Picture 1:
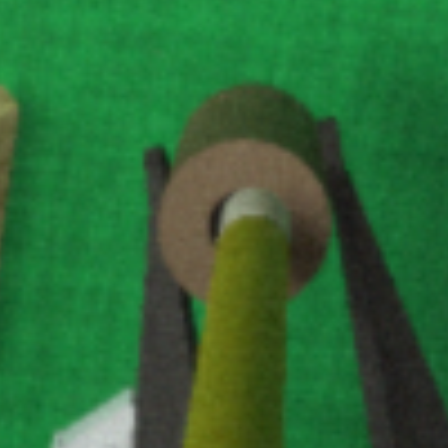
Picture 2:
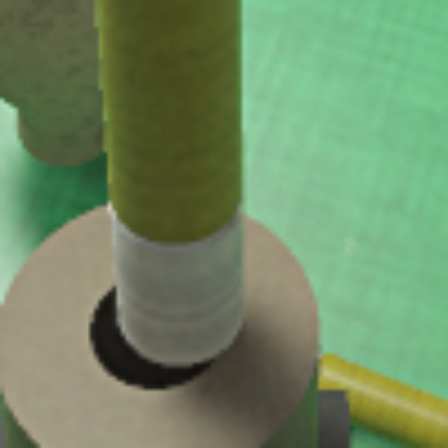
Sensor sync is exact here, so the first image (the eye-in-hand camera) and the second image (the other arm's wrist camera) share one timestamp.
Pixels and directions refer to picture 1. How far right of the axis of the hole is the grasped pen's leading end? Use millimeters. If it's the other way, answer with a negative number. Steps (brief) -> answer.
Leading end at [256, 219], hole at [244, 226]
Gap along the axis ≈ 0.2 mm
Pushed straight in, it lands at [256, 218]
Its miss has a component of 10.7 px right
Scale that way ≈ 7.44 px/mm
Offset = 10.7 / 7.44 = 1.4 mm
Answer: +1.4
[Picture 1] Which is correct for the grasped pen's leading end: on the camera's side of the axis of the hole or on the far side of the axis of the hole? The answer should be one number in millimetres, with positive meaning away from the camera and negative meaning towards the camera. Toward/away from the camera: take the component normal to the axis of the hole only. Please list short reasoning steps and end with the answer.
Picture 1: leading end at [256, 219], hole at [244, 226]
Picture 2: leading end at [181, 317], hole at [157, 327]
Let g be the gap along the axis, d the offset away from picture 1's camera, and s the offset to the right in picture 1
s ≈ 1.4 mm
In picture 1 it looks -1.1 mm out along the axis: 0.28 g + 0.96 d - 0.01 s = -1.1
In picture 2 it looks 0.5 mm out along the axis: 0.59 g - 0.75 d - 0.3 s = 0.5
Solving: g = 0.1 mm, d = -1.2 mm
Answer: -1.2
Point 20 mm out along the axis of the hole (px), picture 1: [238, 273]
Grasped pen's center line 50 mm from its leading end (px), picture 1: [242, 356]
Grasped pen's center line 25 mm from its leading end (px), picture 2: [171, 69]
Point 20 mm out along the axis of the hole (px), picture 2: [147, 134]
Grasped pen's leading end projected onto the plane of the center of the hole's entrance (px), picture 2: [182, 318]
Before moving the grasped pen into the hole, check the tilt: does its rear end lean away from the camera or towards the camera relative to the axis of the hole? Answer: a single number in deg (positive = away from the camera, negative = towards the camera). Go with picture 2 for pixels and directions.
0
